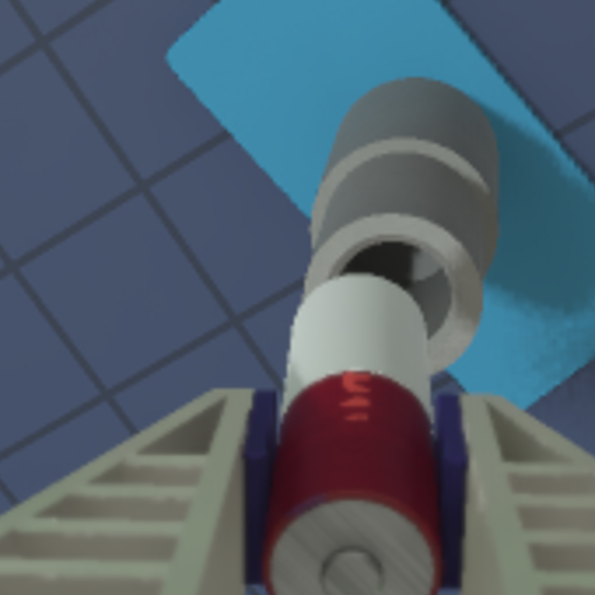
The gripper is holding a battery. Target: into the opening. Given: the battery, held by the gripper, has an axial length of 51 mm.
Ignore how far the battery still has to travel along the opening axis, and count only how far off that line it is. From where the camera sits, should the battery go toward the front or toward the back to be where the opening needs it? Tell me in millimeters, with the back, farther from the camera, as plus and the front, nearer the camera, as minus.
+11 mm
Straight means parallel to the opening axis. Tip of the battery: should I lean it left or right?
Right.
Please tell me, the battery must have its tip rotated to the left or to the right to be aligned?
To the right.
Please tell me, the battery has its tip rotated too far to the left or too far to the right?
Too far to the left.
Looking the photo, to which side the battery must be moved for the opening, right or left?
Right
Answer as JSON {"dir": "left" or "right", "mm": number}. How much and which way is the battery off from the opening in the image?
{"dir": "left", "mm": 3}
